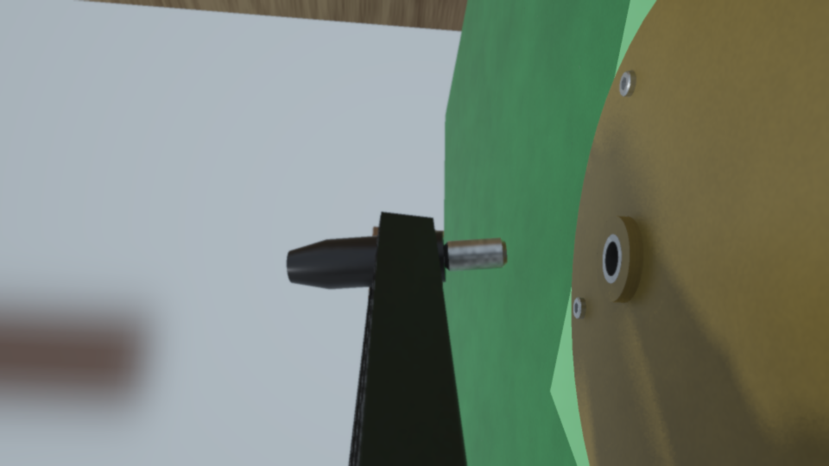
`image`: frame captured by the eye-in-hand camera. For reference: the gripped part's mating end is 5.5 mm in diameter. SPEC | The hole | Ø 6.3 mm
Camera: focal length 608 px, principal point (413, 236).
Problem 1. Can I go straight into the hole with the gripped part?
No. Tilt the gripped part's back end 7 degrees toward the top of the picture and 7 degrees nearer to the camera, pivoting on its tip. Then slide it straight in.
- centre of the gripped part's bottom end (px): (506, 252)
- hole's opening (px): (611, 258)
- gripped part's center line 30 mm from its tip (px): (339, 263)
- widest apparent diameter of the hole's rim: 35 px
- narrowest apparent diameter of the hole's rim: 13 px
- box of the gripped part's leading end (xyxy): [505, 241, 507, 263]
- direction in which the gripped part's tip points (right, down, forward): [0.99, -0.07, -0.07]
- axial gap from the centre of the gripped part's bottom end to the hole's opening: 19 mm
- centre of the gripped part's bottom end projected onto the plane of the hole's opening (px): (611, 258)
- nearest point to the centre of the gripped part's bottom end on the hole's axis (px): (506, 252)
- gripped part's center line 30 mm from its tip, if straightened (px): (336, 242)
